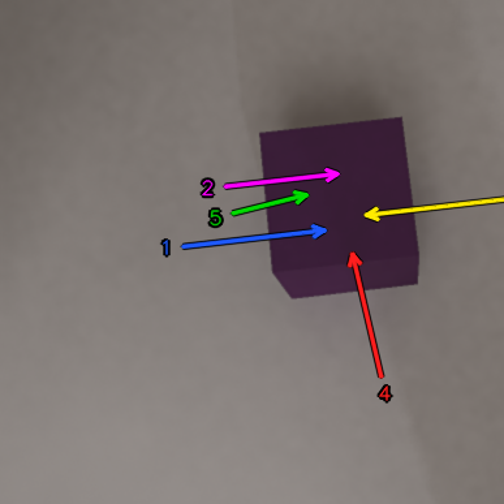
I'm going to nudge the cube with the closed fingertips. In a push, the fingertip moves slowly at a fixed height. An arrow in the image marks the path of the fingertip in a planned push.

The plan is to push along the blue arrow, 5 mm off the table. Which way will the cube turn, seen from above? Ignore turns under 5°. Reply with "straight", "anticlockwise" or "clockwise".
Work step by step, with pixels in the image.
The push goes from (183, 246) to (324, 230).
In the image, it goes mostly right.
The center of mass is at (343, 213). Projected to the push's height, it's at (347, 227).
The push's line passes through the center of mass.
Pushing right, through the center of mass, slides it with almost no turn.
Answer: straight
